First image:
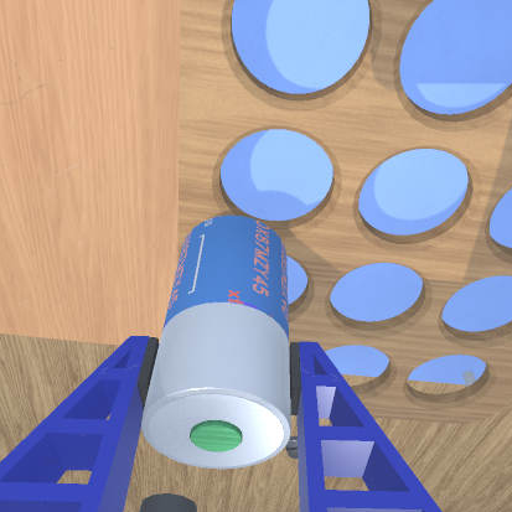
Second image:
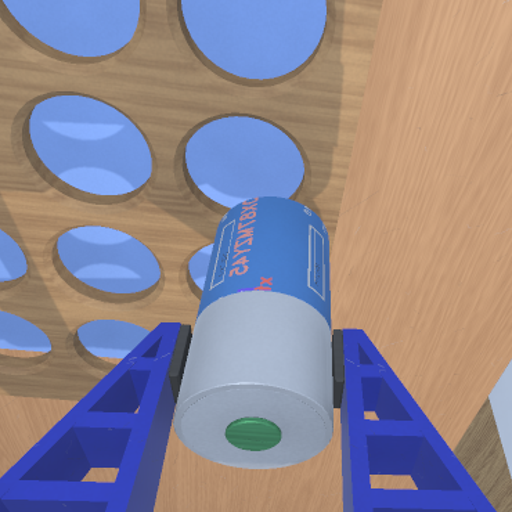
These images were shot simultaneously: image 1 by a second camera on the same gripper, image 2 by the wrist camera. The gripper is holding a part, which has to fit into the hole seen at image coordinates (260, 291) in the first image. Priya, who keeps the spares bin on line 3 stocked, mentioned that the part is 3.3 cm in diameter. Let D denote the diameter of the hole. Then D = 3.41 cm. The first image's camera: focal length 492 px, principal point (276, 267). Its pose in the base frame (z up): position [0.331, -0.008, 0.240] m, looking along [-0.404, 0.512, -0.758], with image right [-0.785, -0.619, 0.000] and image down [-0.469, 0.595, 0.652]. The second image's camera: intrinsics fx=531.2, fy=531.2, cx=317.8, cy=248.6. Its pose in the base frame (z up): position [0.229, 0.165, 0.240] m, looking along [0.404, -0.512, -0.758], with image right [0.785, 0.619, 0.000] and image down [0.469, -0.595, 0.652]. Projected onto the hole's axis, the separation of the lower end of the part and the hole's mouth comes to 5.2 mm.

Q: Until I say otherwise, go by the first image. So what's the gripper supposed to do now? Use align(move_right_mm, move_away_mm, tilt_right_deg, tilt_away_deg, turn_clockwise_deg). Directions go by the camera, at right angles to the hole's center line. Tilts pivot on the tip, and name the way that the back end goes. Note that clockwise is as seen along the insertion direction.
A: align(9.2, 18.6, 0, 0, 0)
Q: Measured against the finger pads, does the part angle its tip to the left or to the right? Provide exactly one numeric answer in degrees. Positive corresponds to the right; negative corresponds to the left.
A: 0
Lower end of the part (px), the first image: (234, 257)
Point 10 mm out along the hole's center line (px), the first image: (259, 311)
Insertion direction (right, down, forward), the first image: [0.00, -0.65, 0.76]
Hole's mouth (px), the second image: (243, 176)
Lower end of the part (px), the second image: (272, 241)
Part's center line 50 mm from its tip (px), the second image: (258, 386)
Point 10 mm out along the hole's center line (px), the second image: (238, 197)
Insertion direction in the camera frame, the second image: [0.00, -0.65, 0.76]
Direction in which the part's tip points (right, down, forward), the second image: [0.00, -0.65, 0.76]
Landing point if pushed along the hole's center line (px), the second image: (274, 230)
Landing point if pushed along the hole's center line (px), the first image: (235, 247)
